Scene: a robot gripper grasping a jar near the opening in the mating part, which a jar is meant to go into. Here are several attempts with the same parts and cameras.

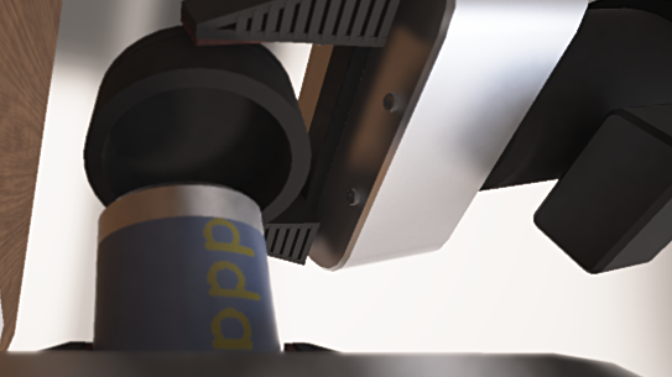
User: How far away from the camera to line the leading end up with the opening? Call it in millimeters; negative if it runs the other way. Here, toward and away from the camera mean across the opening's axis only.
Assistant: -6.0
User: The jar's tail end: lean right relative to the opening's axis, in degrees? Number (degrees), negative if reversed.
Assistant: 4
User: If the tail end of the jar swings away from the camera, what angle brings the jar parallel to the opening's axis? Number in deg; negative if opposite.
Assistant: -19
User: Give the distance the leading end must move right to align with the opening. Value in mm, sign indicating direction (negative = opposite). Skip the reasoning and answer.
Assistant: 4.4
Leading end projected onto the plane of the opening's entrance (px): [180, 184]

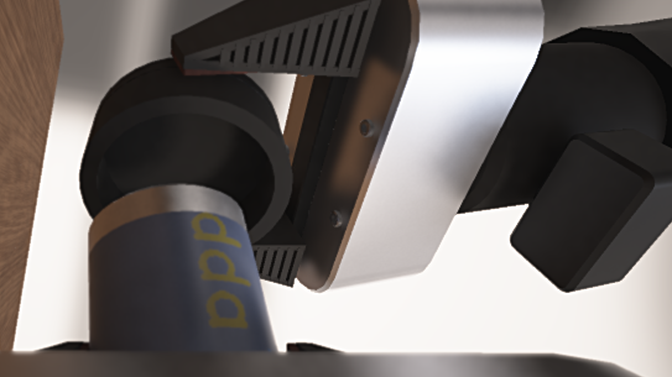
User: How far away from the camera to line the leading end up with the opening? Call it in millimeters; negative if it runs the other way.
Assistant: -2.6
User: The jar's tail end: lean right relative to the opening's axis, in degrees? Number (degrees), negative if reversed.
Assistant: 9
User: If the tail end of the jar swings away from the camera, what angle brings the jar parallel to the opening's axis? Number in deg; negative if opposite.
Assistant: -14
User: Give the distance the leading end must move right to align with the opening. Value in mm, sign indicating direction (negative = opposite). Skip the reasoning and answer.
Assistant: 4.9
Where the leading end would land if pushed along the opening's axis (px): [167, 196]

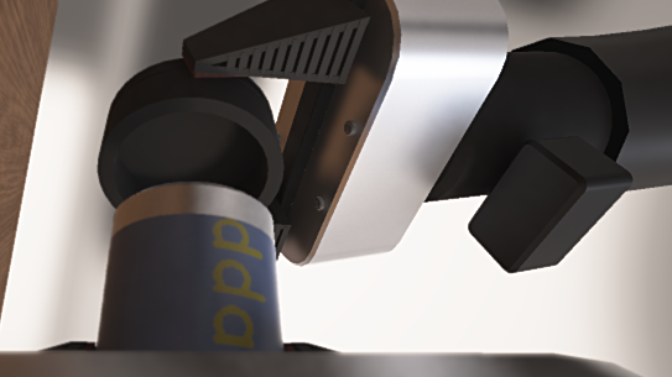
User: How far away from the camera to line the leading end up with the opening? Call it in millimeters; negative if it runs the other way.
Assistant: 11.9
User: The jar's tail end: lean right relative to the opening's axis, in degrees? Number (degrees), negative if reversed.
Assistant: -1
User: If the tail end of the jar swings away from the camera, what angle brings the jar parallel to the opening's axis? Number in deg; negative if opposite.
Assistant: -16
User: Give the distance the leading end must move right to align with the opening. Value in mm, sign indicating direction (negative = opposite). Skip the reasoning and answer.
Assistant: -0.6
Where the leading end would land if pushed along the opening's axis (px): [192, 146]

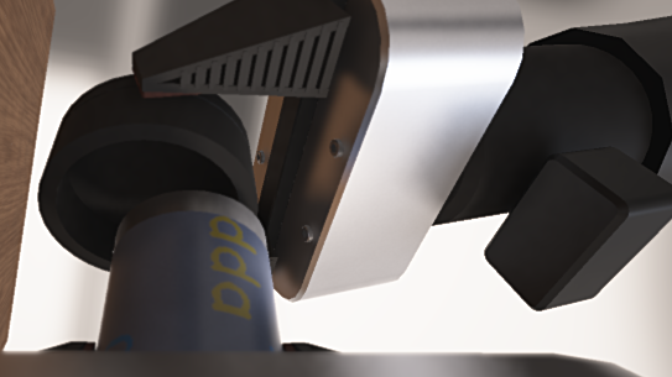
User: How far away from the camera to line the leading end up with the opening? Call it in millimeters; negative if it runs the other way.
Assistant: -5.9
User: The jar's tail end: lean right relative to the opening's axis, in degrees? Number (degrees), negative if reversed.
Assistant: -1
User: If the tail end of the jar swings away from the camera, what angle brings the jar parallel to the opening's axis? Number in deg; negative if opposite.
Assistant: 1
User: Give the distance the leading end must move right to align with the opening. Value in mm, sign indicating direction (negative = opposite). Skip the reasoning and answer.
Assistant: -11.7
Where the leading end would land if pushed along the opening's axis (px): [190, 228]
